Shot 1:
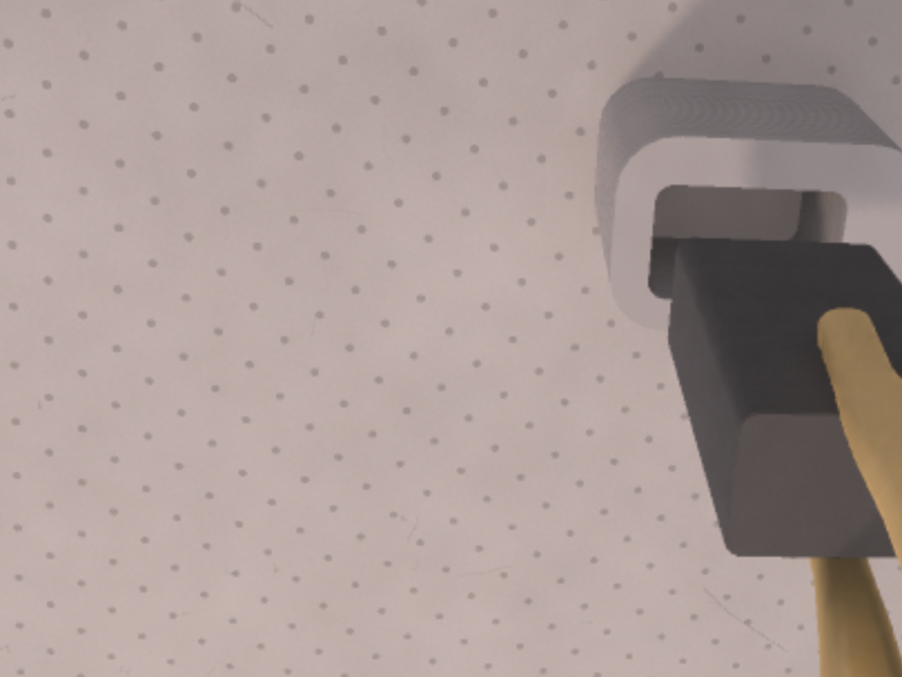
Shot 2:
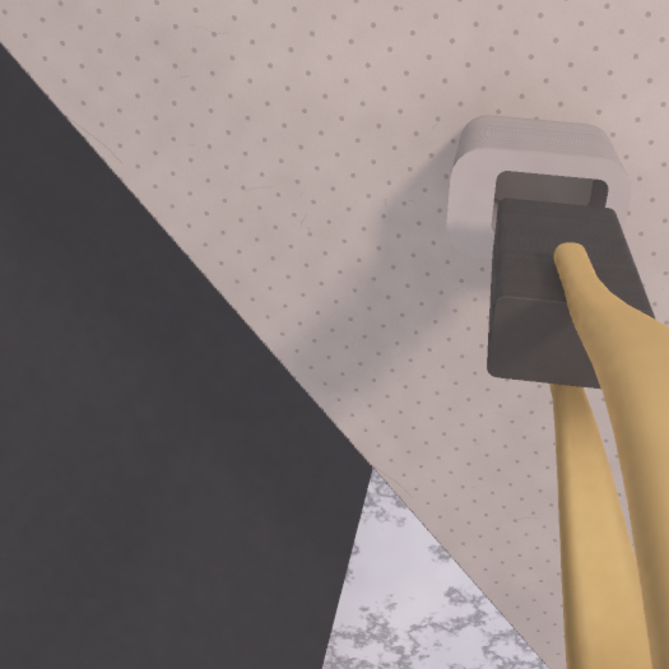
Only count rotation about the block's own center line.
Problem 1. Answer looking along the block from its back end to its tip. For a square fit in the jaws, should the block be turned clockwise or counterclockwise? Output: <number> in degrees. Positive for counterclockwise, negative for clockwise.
3
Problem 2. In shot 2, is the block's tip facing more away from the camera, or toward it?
away
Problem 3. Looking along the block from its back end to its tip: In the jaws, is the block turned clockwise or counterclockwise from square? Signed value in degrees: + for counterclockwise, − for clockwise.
-3
